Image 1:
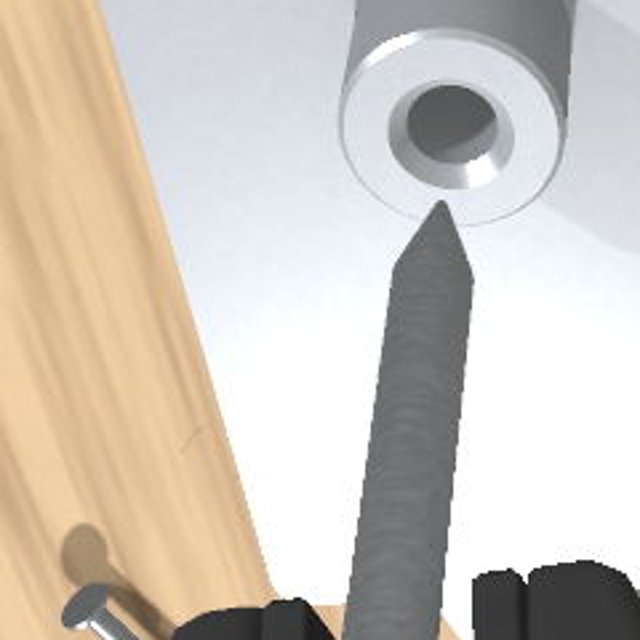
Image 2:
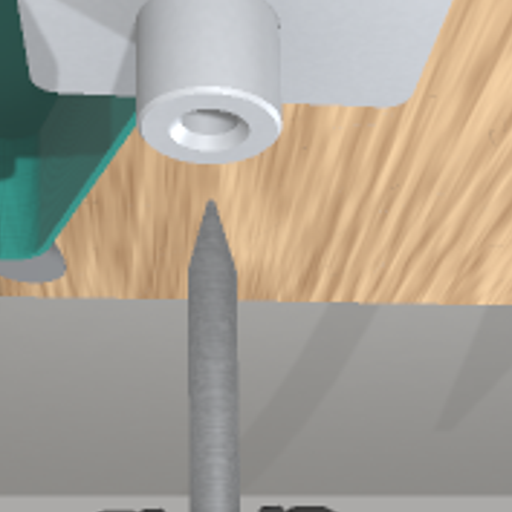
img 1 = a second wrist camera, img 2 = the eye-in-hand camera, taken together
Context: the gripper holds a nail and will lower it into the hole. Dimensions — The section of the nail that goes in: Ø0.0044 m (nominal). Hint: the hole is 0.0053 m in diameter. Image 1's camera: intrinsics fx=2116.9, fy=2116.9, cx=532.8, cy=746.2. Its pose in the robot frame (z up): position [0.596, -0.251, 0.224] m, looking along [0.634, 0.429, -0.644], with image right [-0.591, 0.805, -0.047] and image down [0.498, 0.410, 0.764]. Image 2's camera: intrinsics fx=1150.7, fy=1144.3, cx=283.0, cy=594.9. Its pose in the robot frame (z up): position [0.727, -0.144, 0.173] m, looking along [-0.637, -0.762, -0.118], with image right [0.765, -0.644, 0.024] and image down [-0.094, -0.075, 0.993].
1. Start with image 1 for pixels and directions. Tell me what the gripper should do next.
It's lined up and straight, so push it straight in.
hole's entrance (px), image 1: (451, 135)
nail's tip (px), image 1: (441, 204)
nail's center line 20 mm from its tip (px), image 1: (413, 444)
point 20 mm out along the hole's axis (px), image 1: (423, 358)
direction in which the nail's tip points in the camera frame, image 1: [0.04, -0.76, 0.65]
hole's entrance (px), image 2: (209, 130)
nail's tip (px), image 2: (211, 201)
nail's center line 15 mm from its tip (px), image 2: (213, 359)
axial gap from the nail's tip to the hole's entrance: 6.8 mm
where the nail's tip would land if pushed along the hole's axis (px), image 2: (209, 131)
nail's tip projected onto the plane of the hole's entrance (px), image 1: (450, 134)
